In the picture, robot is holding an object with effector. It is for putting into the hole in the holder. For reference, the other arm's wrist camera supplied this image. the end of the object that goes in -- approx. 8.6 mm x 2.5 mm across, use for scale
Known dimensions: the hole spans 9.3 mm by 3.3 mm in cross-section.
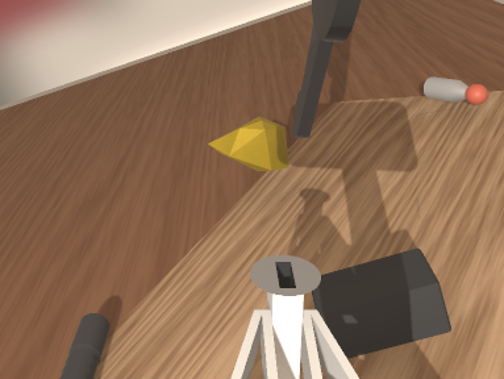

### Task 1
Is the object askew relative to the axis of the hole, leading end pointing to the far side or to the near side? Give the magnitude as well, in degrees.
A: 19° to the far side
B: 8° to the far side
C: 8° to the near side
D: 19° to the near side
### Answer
A
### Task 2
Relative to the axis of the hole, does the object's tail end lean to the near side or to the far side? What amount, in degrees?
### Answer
near side, 19°
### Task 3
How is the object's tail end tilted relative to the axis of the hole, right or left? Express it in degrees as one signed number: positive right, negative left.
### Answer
8
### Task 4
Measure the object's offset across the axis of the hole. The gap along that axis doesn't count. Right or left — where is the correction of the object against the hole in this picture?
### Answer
Left
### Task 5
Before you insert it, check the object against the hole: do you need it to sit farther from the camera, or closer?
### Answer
Closer
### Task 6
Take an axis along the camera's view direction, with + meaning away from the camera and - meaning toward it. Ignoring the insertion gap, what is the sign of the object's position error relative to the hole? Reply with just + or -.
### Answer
+
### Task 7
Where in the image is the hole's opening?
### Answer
(285, 274)
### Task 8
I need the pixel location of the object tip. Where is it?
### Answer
(298, 133)
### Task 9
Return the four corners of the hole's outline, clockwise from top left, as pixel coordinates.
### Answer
(275, 261), (290, 261), (296, 288), (279, 288)
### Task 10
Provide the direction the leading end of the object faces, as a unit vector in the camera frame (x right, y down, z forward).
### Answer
[-0.09, 0.78, 0.61]
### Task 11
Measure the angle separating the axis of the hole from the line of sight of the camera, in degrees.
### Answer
56°
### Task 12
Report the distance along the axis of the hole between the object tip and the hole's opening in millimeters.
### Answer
27.0 mm
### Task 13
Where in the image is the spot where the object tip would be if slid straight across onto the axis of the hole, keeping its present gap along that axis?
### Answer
(290, 153)
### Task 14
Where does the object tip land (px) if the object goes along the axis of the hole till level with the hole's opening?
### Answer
(293, 247)
